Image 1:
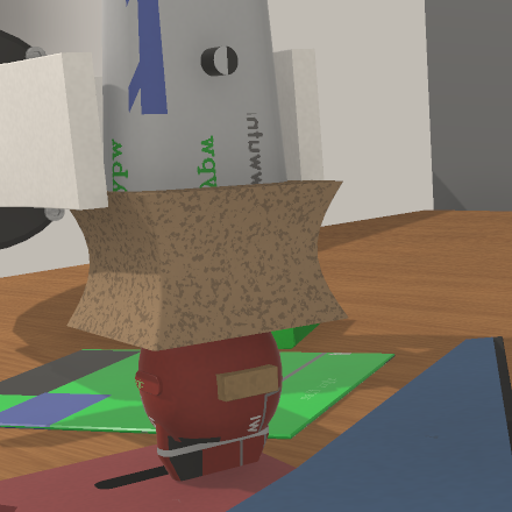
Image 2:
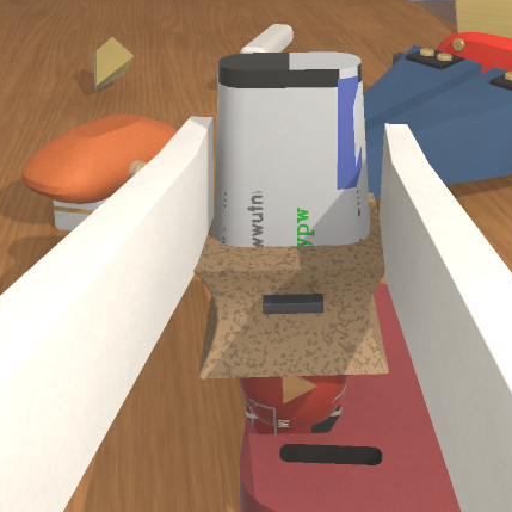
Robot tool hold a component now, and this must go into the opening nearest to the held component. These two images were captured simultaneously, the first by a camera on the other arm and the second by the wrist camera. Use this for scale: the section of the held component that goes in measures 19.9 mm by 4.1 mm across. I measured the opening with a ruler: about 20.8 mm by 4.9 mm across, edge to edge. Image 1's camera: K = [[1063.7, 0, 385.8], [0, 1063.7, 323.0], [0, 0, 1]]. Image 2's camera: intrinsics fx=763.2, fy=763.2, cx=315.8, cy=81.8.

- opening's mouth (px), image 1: (156, 472)
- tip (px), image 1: (216, 468)
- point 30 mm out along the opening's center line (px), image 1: (139, 293)
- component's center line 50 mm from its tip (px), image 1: (197, 162)
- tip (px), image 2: (294, 428)
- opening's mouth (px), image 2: (330, 454)
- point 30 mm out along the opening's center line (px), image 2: (335, 325)
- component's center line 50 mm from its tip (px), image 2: (291, 211)
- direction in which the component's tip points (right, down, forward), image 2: [0.00, 0.96, 0.29]
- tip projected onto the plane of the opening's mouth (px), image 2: (294, 429)
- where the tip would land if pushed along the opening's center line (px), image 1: (216, 470)

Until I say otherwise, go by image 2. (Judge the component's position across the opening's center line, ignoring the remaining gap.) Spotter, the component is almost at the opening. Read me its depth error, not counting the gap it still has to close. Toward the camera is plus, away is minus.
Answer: -6.6 mm

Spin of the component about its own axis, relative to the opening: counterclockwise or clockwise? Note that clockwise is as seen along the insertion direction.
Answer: counterclockwise

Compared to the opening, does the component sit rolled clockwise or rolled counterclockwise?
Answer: counterclockwise

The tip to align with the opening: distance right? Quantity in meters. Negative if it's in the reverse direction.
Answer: 0.0077

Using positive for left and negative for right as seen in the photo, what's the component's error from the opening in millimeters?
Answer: +7.7 mm

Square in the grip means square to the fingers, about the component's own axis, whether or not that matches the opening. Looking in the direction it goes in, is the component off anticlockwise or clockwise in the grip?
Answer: anticlockwise

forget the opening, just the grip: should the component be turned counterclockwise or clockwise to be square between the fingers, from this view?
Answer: clockwise

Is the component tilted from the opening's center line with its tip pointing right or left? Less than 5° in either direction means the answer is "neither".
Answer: neither

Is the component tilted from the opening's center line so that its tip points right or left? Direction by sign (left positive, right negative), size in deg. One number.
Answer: -1
